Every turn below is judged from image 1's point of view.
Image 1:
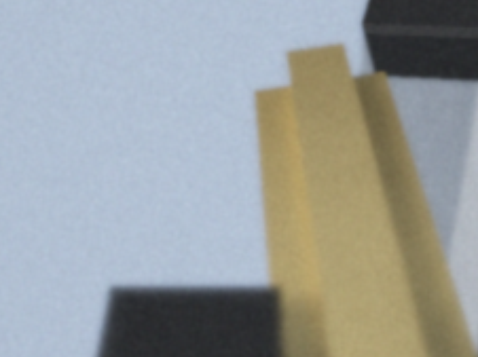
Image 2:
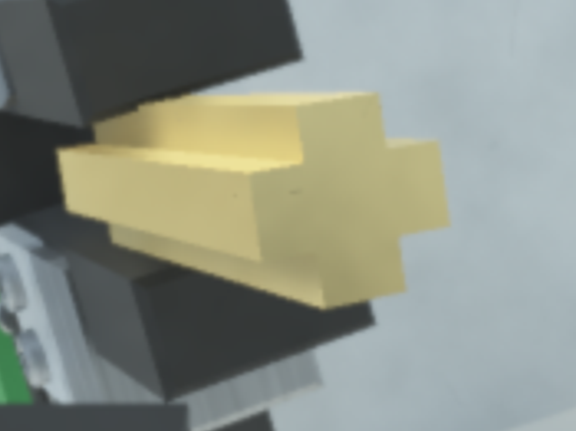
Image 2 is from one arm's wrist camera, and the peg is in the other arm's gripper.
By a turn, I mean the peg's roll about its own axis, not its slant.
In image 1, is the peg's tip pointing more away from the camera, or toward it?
Away
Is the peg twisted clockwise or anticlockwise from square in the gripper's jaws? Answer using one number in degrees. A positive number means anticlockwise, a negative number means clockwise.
8
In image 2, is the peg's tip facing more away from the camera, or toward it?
Toward
